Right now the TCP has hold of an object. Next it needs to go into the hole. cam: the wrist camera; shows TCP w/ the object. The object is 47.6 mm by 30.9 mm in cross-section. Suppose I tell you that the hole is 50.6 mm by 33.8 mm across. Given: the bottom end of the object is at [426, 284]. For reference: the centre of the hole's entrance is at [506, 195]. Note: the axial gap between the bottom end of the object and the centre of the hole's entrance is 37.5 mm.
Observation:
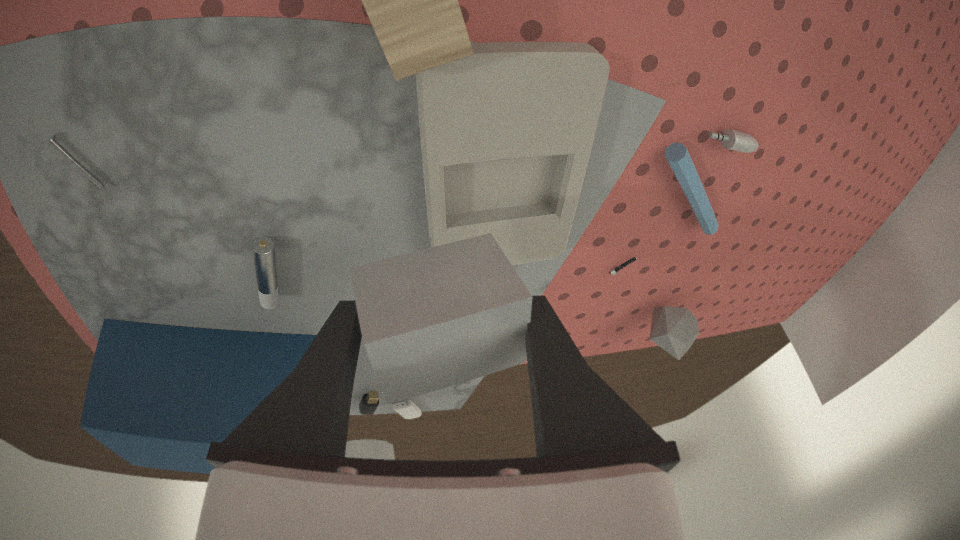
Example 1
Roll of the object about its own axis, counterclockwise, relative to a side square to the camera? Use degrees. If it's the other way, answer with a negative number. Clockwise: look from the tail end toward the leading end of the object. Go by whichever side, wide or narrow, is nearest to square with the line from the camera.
-9
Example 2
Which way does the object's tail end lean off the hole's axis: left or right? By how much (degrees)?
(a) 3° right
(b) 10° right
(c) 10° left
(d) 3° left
b
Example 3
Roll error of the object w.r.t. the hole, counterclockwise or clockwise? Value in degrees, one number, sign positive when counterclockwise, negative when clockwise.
0
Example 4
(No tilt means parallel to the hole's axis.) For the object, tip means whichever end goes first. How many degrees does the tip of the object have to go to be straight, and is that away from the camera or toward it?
10°, toward the camera
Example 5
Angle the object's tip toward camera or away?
toward
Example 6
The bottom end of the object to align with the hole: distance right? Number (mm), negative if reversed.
37.7
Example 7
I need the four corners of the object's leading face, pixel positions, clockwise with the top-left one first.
[349, 268], [490, 233], [491, 298], [370, 331]
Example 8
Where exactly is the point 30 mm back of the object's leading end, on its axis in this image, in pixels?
[452, 349]
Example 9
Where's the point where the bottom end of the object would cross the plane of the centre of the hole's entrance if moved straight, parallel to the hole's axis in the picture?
[415, 210]
